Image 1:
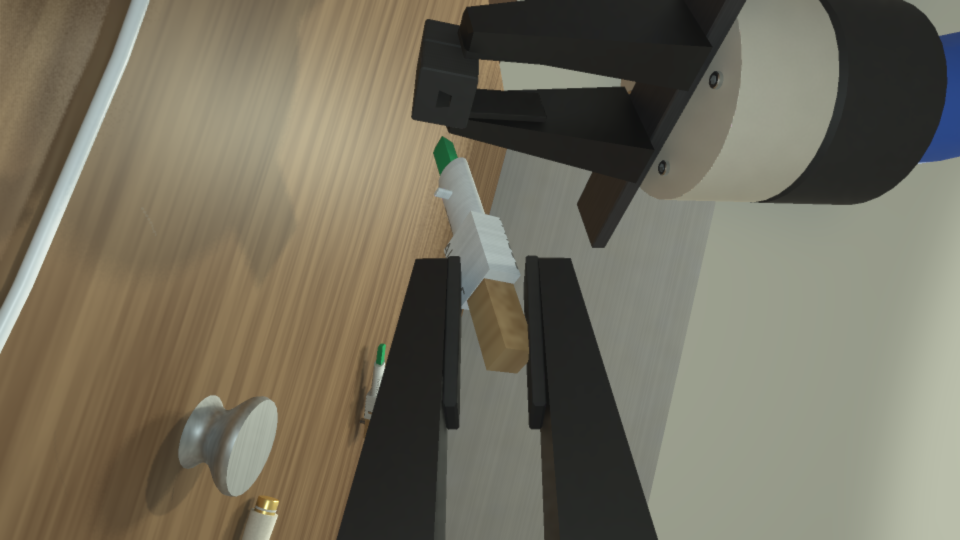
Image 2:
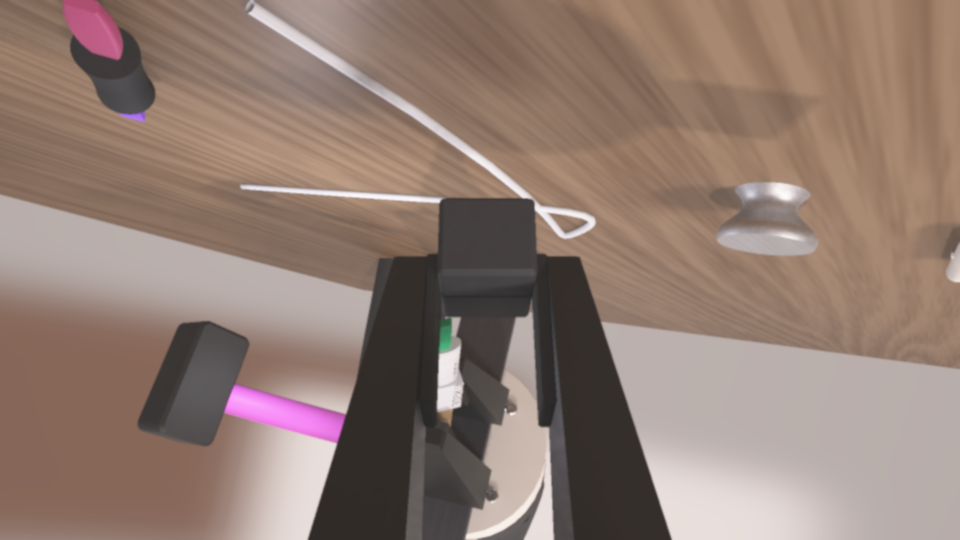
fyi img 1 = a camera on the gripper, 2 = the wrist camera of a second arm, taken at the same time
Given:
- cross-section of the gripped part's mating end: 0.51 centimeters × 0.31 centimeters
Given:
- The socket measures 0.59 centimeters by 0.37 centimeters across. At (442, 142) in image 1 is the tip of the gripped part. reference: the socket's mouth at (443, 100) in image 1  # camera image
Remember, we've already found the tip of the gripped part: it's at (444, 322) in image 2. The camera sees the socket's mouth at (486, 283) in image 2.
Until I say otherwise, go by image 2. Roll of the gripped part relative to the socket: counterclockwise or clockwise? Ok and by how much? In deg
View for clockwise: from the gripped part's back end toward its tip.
clockwise, 17 degrees

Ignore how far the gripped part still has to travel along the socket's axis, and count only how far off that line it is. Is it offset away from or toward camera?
Away

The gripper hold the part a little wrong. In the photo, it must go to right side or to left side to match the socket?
Right side

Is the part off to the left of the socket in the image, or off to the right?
It's off to the left.

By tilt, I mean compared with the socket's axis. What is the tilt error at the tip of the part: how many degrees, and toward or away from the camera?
13° away from the camera

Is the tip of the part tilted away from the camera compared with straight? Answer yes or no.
yes

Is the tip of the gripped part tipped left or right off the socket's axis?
right
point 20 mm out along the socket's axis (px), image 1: (440, 149)
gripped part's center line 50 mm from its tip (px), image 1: (495, 310)
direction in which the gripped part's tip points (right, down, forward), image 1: [-0.23, -0.74, 0.63]
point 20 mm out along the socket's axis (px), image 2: (485, 314)
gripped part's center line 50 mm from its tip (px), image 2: (438, 407)
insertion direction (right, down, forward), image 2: [0.00, -0.39, -0.92]
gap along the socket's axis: 29 mm
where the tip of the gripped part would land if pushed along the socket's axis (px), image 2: (437, 278)
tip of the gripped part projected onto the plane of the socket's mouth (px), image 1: (447, 67)

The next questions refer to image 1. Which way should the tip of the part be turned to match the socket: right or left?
Right

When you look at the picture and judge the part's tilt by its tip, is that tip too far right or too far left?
The tip is too far left.
